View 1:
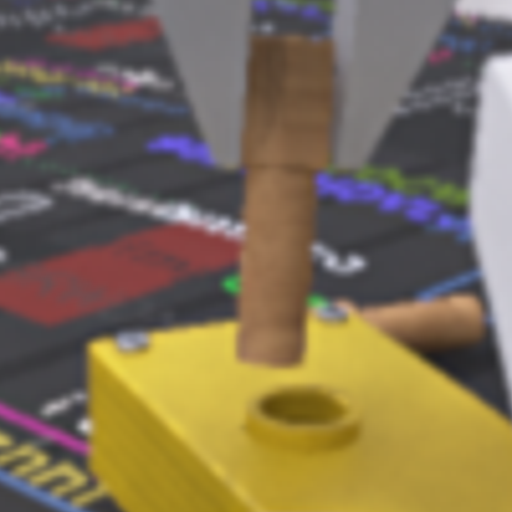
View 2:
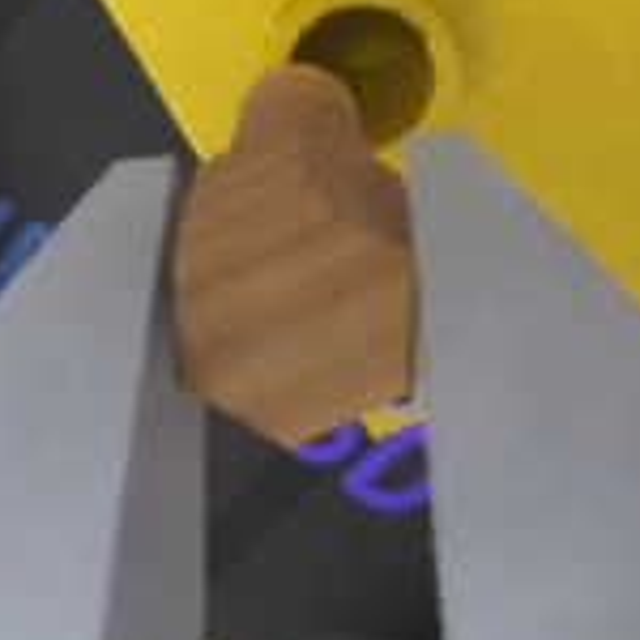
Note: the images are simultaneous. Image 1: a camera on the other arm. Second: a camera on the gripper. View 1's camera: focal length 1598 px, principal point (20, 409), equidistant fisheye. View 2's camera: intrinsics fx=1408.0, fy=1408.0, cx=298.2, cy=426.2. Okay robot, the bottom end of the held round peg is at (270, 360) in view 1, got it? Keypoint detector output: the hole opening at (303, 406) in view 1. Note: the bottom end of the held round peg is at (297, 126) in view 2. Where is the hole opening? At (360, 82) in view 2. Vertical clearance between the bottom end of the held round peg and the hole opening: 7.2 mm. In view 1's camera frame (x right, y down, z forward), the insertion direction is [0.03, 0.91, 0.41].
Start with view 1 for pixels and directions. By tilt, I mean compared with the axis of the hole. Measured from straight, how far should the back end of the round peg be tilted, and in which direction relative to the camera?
12°, toward the camera

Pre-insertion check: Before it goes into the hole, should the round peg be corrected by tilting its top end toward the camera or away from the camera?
Its top end should be tilted 12° toward the camera.

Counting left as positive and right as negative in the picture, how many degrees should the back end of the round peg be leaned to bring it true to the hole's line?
2°

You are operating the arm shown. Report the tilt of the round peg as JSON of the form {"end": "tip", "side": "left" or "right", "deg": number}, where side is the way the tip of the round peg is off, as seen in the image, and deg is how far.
{"end": "tip", "side": "left", "deg": 2}

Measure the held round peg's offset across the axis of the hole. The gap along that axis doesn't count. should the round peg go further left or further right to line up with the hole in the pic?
further right
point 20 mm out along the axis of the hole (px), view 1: (309, 275)
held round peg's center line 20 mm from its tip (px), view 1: (279, 221)
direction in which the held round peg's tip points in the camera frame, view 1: [-0.04, 0.98, 0.22]
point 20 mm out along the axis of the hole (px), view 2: (361, 190)
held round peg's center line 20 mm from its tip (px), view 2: (297, 192)
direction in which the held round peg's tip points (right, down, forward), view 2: [0.00, -0.42, 0.91]
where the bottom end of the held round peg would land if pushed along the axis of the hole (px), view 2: (300, 90)
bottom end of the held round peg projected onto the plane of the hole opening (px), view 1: (268, 407)
